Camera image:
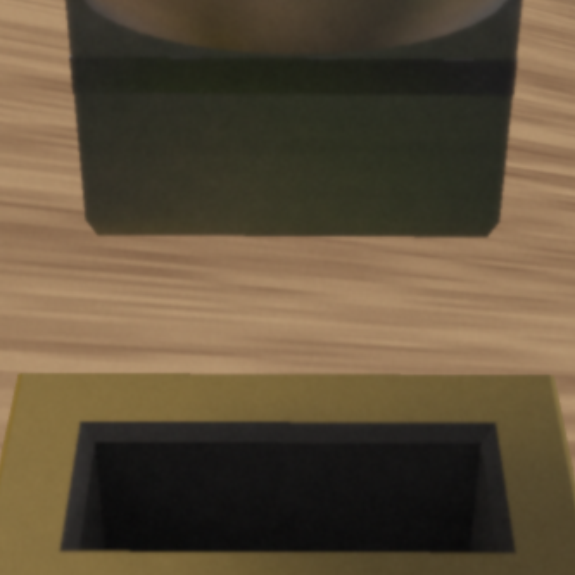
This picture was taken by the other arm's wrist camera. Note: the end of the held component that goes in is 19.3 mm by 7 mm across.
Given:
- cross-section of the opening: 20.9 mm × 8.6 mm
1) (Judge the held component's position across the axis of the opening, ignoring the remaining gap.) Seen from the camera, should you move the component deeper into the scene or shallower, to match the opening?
Shallower
